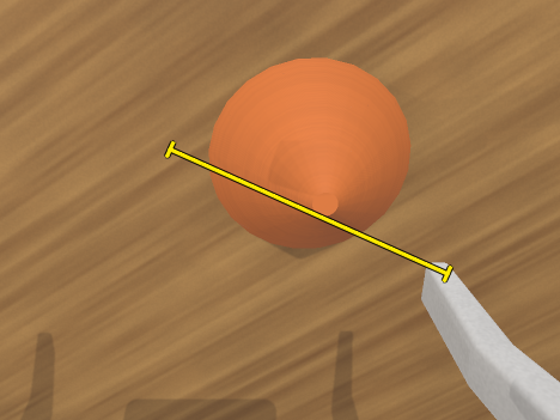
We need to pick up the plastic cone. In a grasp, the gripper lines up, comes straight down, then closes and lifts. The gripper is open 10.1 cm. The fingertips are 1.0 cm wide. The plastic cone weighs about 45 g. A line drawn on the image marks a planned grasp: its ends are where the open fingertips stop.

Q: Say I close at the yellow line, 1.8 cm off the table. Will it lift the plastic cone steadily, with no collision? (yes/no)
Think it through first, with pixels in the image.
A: Open fingertips: [170, 149] and [447, 273]
Way in: clear.
The fingers overlap it by 1.6 cm from their tips.
They meet a corner or a slope.
That's too steep for friction to hold.
Answer: no
